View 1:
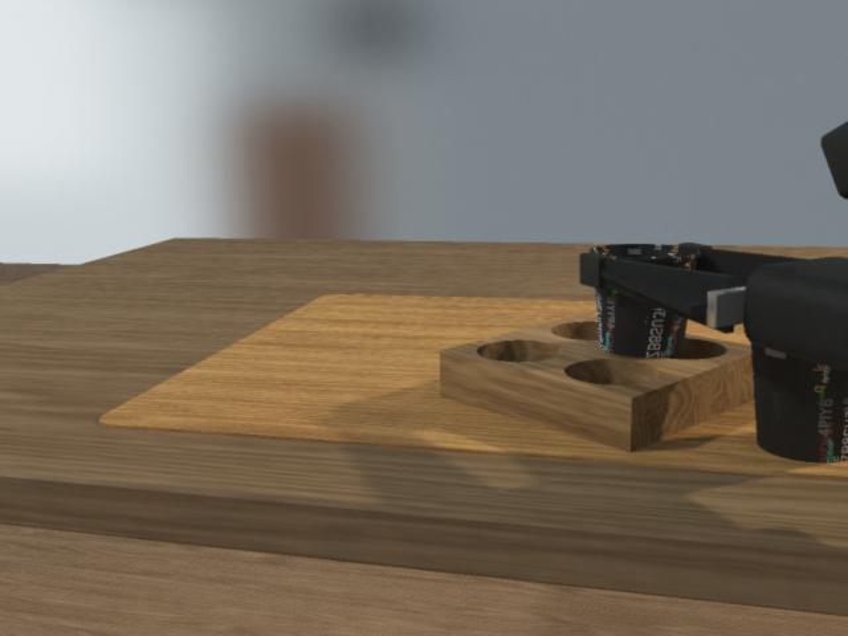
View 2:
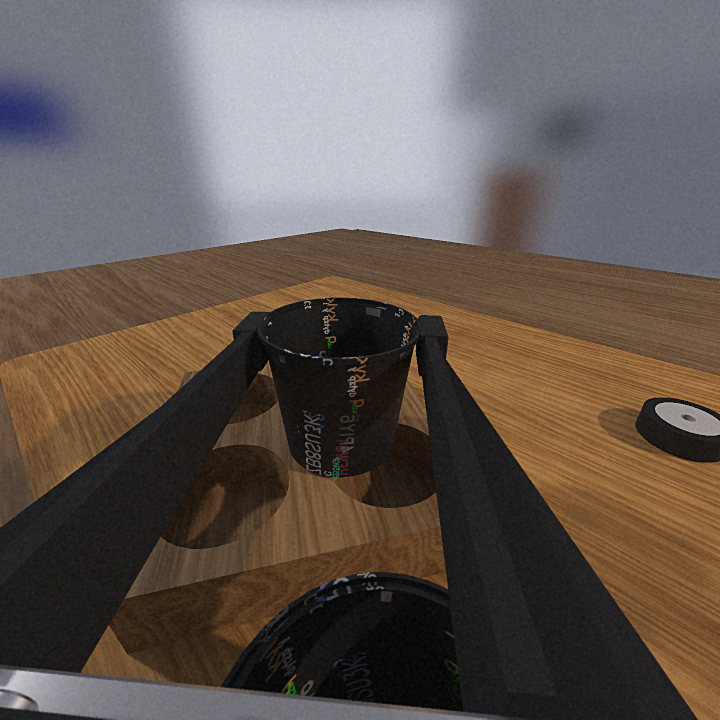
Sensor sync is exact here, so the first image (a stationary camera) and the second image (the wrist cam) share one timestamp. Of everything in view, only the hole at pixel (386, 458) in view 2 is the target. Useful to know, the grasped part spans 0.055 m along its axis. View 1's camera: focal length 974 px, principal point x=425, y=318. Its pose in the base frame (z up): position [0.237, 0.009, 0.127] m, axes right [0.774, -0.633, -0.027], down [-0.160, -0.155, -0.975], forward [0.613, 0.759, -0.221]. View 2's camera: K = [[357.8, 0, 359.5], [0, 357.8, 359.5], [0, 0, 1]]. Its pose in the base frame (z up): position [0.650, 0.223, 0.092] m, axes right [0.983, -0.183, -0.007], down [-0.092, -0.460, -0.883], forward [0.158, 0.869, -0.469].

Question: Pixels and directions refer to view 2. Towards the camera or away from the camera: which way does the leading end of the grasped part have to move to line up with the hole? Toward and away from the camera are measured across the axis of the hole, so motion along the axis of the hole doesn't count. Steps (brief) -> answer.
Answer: View 2: leading end at x=341, y=438, hole at x=386, y=458
View 1: leading end at x=640, y=347, hole at x=681, y=348
Let g be the gap along the axis, d the offset away from view 2's camera, and s the offset to the right in view 2
s ≈ -19.4 mm
In view 2 it looks 7.5 mm out along the axis: 0.73 g + 0.68 d + 0.06 s = 7.5
In view 1 it looks -0.4 mm out along the axis: 0.97 g + 0.18 d + 0.17 s = -0.4
Solving: g = 0.8 mm, d = 11.9 mm
Answer: towards
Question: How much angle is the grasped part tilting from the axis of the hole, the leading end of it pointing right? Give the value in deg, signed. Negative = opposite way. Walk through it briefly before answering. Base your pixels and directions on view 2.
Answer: Leading end at x=341, y=438
50 mm back along its center line: x=340, y=334
If it were straight, that would be at x=336, y=334
The difference has a component of 3.5 px right
At about 2.66 px/mm, that's 3.5 / 2.66 = 1.3 mm
Its top leans asin(1.3 / 50) = 1° that way, so its leading end points left
Answer: -1
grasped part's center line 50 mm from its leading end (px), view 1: x=644, y=259
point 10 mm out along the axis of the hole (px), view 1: x=682, y=330
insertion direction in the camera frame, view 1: [0.03, 0.97, 0.22]
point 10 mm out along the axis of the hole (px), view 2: x=387, y=439
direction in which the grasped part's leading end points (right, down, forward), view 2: [-0.02, 0.89, 0.46]
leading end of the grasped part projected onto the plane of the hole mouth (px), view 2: x=341, y=439
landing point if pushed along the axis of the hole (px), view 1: x=640, y=348
